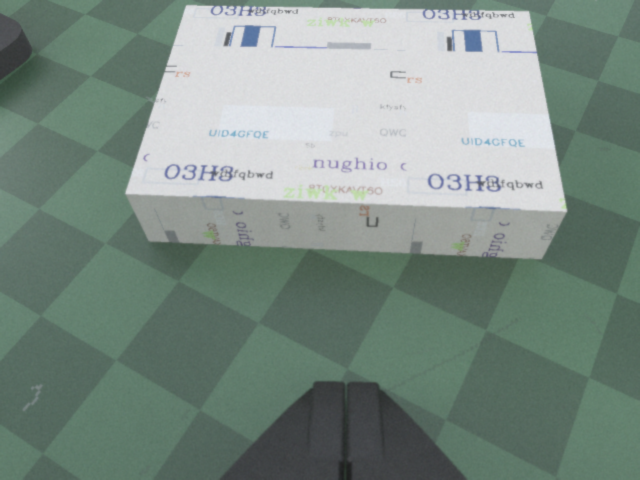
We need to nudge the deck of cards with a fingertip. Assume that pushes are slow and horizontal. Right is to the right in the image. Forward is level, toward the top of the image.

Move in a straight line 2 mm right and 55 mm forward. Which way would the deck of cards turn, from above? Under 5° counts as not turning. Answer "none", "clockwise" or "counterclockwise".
none

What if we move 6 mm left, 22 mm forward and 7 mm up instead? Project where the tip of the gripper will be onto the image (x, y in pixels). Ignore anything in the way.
(315, 288)
